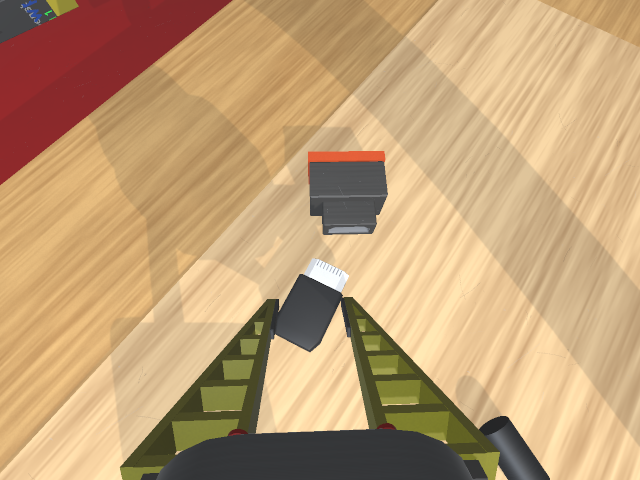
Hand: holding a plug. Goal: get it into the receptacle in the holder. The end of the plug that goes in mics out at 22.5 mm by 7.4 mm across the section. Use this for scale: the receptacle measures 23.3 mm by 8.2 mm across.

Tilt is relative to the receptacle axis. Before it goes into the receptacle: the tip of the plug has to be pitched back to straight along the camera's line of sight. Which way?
Toward the lens
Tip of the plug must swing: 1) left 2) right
1
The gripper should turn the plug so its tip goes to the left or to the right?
So the tip goes to the left.
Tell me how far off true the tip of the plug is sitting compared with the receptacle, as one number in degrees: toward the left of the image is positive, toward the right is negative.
-28°
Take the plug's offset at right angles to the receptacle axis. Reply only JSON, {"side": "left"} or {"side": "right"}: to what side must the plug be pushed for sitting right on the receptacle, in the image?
{"side": "right"}
